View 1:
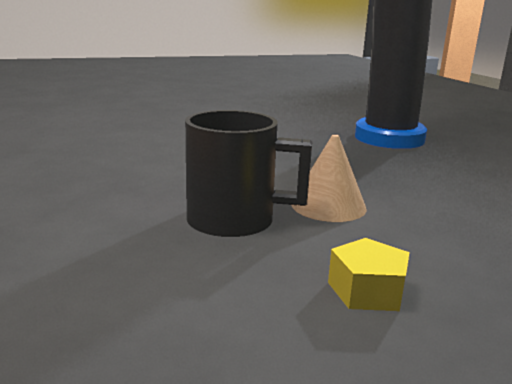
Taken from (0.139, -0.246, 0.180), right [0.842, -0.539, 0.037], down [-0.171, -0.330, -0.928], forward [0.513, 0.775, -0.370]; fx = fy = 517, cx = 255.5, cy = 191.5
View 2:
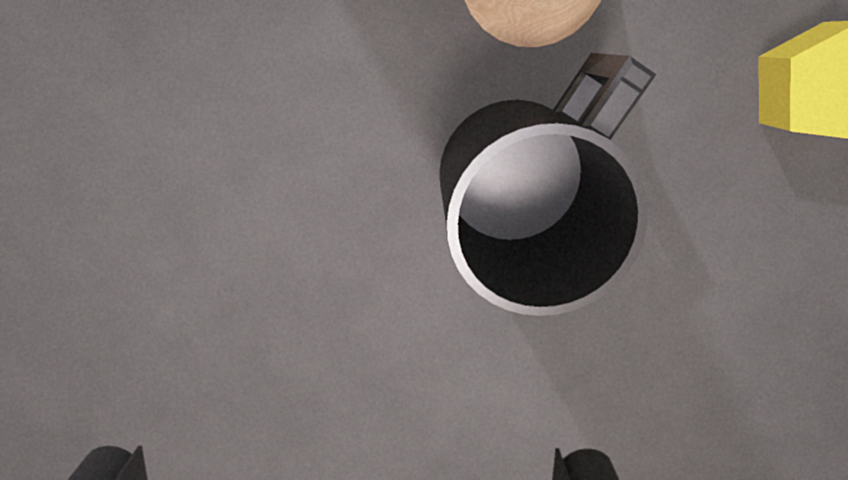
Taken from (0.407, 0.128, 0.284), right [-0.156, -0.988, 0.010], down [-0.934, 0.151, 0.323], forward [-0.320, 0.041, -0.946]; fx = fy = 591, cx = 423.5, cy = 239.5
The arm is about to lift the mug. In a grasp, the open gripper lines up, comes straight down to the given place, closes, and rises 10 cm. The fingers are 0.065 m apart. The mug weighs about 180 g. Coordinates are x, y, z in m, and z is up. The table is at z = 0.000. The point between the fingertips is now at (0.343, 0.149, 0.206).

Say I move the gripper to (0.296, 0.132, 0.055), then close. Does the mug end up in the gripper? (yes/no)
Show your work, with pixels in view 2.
Open fingertips: (374, 310) and (526, 312)
Their height above the table: 0.055 m
Way in: clear.
Between the pads: nothing. They close 0.007 m to the side of it.
Answer: no

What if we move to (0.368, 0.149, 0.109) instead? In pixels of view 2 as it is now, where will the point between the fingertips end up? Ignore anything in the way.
(368, 183)

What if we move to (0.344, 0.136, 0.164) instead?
(426, 331)

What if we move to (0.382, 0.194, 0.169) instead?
(114, 220)

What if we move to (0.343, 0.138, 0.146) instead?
(418, 305)

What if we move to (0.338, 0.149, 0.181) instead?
(369, 408)

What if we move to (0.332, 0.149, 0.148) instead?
(383, 354)
